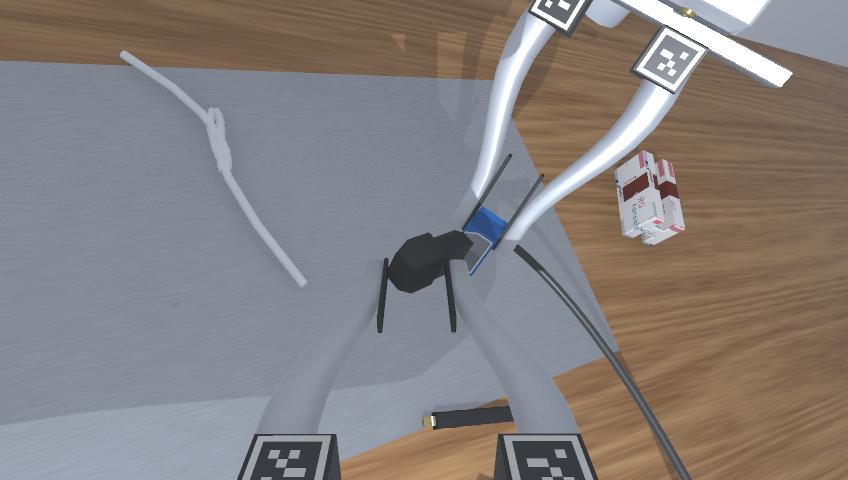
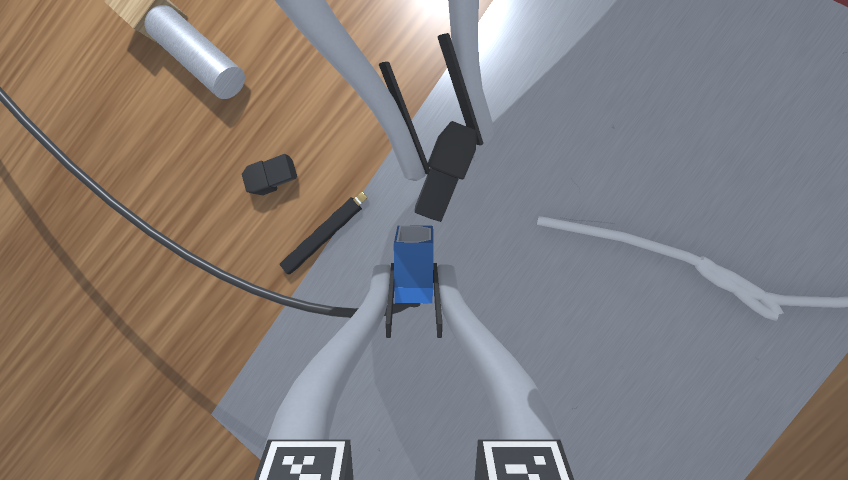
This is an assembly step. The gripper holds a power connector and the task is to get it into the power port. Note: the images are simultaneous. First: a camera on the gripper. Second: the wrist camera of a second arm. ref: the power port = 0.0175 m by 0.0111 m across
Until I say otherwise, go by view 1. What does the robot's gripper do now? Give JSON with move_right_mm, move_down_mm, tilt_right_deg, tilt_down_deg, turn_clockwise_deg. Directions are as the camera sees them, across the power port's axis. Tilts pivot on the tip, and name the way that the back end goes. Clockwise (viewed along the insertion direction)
{"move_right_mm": 3.2, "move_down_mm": 4.2, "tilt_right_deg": 23, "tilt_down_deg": 2, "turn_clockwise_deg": -1}
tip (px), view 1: (457, 247)
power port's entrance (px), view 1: (469, 250)
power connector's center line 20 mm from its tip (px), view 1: (423, 261)
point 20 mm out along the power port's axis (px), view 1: (455, 270)
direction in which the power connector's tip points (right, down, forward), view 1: [0.71, -0.25, 0.66]
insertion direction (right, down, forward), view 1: [0.38, -0.38, 0.84]
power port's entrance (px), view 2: (414, 233)
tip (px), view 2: (427, 214)
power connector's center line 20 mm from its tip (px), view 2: (448, 163)
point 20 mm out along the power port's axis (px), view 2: (414, 181)
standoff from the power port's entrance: 8 mm
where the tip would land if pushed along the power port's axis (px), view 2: (427, 235)
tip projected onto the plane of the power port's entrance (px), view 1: (462, 240)
